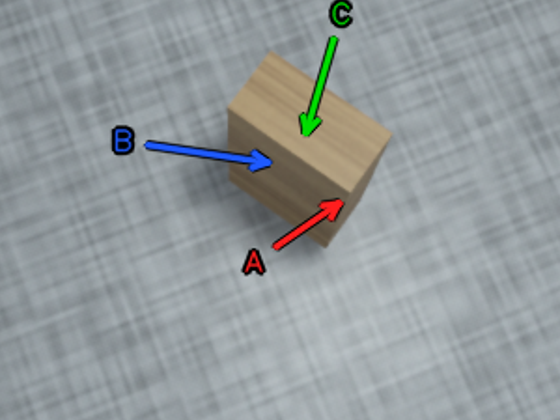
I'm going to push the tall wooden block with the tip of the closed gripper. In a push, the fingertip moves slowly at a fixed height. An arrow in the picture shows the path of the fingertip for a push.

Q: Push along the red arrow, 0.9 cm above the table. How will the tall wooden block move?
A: It slides, and turns counterclockwise by about 20° (seen from above).
